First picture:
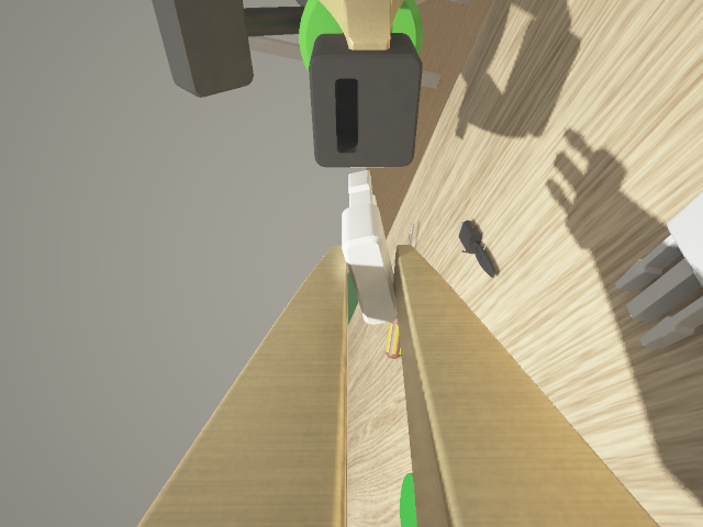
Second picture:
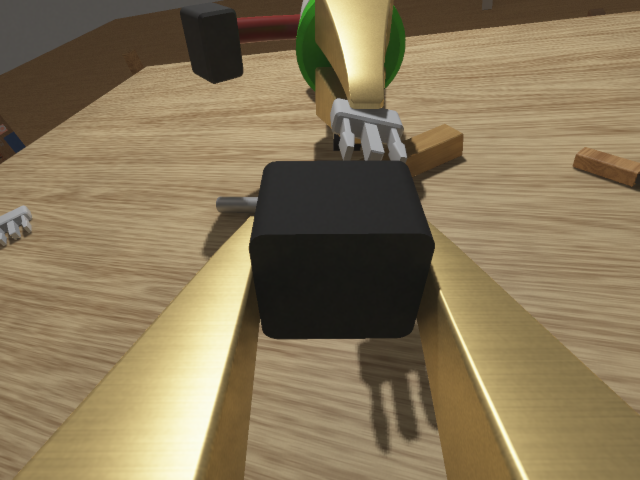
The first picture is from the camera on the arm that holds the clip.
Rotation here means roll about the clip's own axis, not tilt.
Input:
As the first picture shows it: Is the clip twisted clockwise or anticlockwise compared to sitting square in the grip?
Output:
anticlockwise
